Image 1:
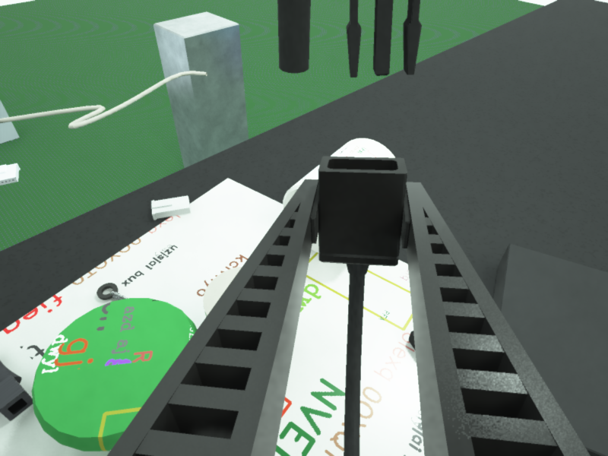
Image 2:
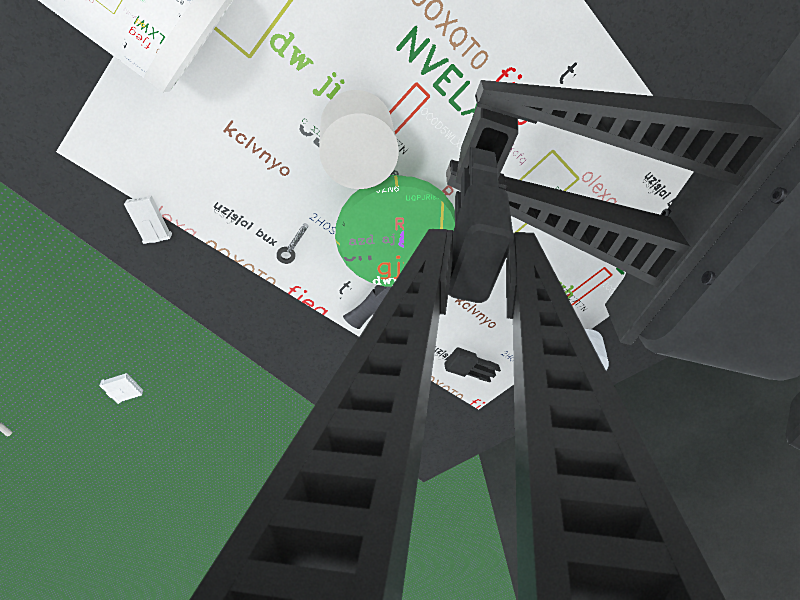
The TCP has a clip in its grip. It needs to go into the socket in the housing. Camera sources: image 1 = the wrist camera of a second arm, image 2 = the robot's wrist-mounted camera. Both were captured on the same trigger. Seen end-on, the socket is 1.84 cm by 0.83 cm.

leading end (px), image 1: (380, 73)
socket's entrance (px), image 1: (362, 164)
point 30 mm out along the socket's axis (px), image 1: (368, 41)
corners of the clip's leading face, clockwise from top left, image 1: (349, 71), (410, 68), (414, 74), (350, 77)
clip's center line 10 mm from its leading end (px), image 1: (382, 28)
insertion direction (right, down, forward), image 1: [0.02, 0.88, 0.47]
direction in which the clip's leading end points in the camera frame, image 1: [0.06, 0.84, 0.54]
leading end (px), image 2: (474, 174)
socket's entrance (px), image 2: (485, 157)
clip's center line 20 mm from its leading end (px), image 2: (476, 213)
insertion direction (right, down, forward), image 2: [0.15, -0.62, 0.77]
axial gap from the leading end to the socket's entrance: 2.2 cm
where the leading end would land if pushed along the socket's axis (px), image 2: (477, 143)
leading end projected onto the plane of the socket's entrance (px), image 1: (375, 159)

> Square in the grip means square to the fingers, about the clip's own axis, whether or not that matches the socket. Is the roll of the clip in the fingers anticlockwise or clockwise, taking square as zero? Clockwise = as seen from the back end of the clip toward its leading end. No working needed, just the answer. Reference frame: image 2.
clockwise

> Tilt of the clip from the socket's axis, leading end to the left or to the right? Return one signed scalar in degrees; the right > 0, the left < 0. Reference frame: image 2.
-4

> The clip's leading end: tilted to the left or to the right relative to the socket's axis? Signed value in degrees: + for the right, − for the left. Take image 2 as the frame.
-4

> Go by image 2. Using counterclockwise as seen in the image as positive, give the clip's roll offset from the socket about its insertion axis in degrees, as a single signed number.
4

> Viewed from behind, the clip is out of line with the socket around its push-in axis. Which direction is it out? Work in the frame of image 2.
Counterclockwise

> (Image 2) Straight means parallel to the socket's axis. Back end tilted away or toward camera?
away

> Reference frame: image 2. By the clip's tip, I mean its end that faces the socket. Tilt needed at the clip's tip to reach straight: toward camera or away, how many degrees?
Away, 3°

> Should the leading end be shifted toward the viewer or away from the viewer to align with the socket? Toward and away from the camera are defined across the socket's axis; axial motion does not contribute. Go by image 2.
away

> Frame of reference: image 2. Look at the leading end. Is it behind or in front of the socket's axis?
in front

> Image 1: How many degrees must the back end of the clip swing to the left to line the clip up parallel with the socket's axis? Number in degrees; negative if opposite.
-1

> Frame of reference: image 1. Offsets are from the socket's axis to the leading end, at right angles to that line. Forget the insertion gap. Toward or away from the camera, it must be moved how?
Toward the camera

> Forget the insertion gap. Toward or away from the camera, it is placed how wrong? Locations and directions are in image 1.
Too far away from the camera
